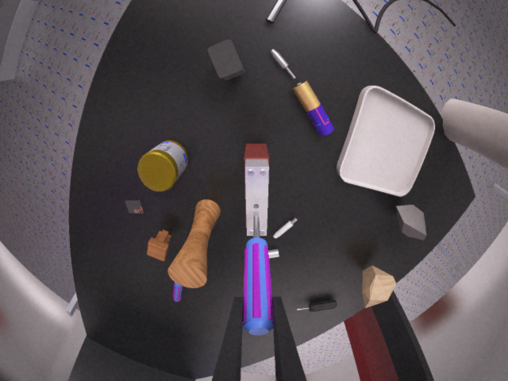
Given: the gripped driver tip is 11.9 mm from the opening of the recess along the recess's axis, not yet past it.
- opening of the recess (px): (256, 206)
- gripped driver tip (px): (256, 212)
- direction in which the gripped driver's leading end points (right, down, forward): [-0.01, -0.45, 0.89]
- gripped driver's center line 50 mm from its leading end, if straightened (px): (256, 246)
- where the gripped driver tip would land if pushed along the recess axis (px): (256, 206)

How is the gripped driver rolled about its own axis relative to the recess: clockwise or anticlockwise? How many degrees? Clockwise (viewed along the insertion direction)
Unclear from this view: probably between 26° clockwise and 26° anticlockwise. I'd look again from closer, or from another side.
